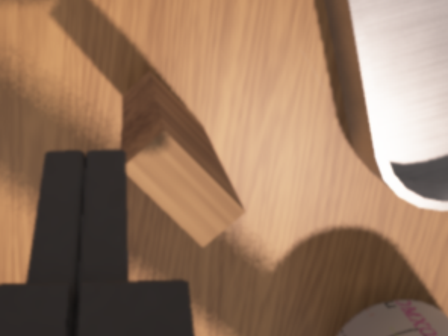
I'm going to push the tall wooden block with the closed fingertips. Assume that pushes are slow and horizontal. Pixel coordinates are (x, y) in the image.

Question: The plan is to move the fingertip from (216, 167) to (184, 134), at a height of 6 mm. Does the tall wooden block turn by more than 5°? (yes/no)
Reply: no
